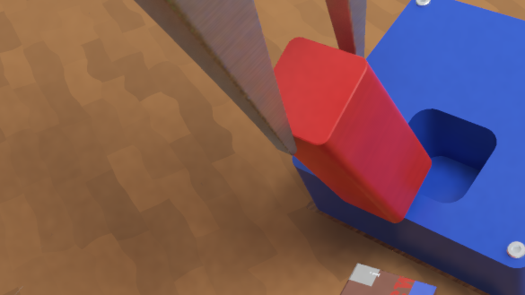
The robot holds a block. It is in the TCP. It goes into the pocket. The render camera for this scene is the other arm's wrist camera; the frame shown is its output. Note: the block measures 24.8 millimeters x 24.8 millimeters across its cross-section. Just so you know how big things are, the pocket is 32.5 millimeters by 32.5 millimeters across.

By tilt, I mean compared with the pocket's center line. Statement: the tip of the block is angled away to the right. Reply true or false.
true
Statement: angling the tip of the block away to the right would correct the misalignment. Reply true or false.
false
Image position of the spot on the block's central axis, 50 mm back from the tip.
(327, 111)
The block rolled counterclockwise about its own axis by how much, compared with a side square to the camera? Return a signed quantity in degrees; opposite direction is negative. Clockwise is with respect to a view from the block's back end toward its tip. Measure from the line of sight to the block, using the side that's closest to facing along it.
24
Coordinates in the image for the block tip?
(385, 179)
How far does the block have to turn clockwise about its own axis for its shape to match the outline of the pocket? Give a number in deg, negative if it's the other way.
1
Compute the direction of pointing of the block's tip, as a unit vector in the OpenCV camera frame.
[0.35, 0.29, 0.89]
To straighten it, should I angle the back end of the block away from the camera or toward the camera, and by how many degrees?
Away from the camera, 9 degrees
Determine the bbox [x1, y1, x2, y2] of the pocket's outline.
[372, 103, 504, 209]
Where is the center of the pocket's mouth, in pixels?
(437, 153)
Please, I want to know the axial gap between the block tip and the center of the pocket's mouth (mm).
4.6 mm
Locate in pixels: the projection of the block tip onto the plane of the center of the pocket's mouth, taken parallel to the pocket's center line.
(388, 186)
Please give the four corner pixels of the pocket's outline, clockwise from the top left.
(422, 103), (504, 134), (455, 209), (372, 172)
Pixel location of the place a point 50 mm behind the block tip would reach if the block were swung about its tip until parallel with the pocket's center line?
(351, 78)
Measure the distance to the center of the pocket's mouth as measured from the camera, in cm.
23.3 cm
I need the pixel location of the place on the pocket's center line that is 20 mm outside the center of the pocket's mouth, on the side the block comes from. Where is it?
(430, 117)
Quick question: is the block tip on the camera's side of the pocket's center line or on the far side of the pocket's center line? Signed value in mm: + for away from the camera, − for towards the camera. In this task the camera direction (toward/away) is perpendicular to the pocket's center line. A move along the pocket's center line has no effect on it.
-7.5
